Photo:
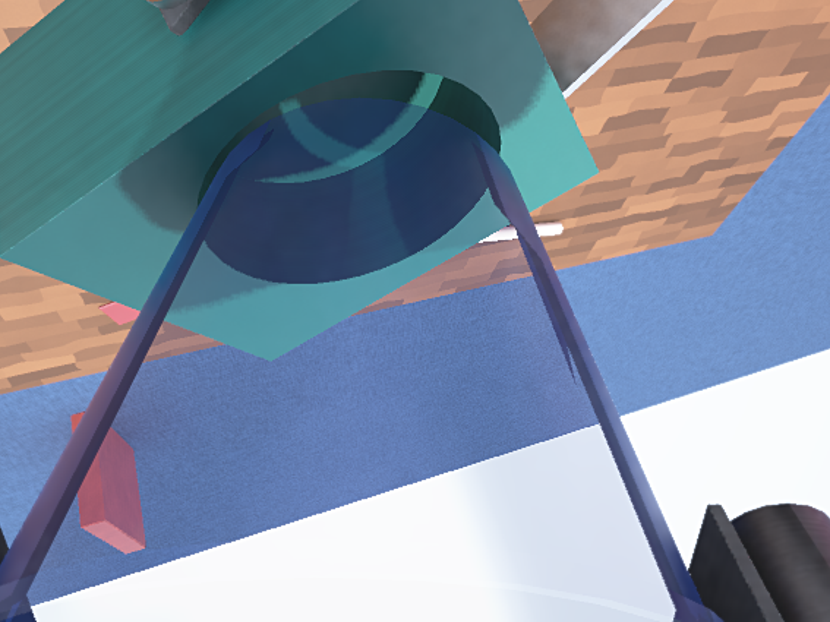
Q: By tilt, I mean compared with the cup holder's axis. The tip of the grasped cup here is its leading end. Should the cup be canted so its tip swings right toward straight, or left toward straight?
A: Left
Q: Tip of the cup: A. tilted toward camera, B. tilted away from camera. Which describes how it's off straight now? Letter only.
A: B
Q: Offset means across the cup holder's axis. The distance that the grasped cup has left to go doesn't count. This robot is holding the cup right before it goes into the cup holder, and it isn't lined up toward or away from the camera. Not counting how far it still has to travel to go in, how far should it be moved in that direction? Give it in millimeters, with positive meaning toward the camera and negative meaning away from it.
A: -2 mm
